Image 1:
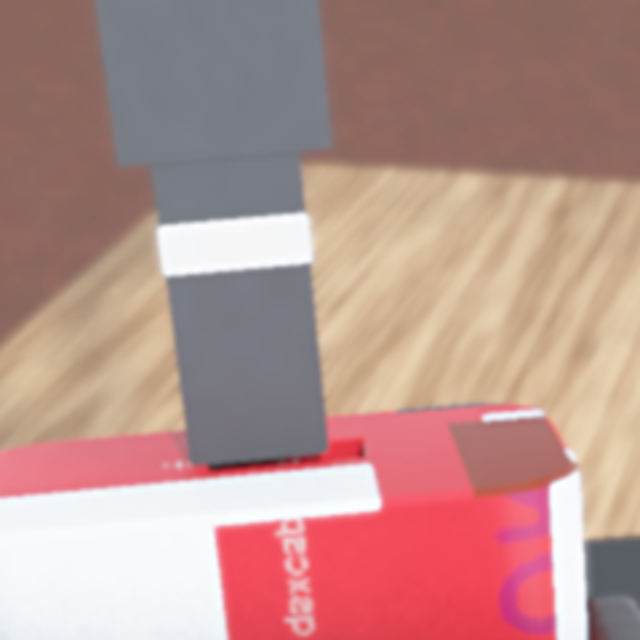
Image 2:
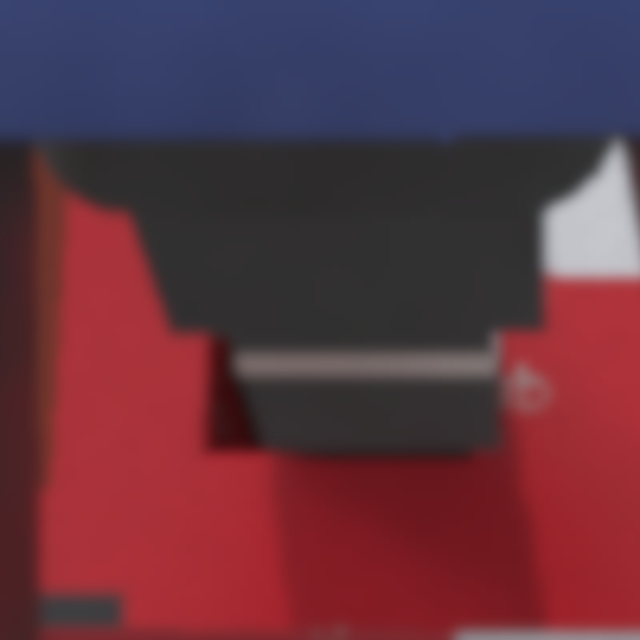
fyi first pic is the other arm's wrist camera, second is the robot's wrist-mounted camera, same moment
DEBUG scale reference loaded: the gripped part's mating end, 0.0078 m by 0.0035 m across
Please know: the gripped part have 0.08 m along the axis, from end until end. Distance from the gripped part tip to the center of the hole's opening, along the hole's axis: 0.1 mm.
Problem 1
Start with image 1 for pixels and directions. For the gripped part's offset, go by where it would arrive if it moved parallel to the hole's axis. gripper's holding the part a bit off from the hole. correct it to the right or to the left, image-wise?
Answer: to the right

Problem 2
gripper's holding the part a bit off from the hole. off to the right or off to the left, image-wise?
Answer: to the left

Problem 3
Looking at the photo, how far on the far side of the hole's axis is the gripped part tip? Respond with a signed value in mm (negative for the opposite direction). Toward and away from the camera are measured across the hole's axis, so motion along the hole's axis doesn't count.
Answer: 0.5
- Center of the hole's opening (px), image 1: [286, 454]
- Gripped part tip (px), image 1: [259, 452]
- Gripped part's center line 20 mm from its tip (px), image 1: [216, 77]
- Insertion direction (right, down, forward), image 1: [0.07, 0.91, 0.41]
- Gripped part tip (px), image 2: [385, 401]
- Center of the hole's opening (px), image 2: [341, 388]
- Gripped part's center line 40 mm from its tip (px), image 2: [309, 14]
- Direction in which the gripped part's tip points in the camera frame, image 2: [-0.02, 0.34, 0.94]
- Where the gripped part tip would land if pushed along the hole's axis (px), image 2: [385, 402]
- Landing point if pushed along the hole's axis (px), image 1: [259, 454]
